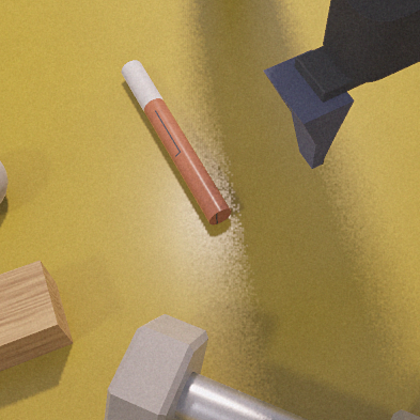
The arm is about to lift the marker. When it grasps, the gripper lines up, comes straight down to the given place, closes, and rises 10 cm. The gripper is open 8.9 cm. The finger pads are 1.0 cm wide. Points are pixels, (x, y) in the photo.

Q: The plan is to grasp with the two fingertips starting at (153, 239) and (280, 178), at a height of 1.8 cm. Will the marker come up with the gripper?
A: No.
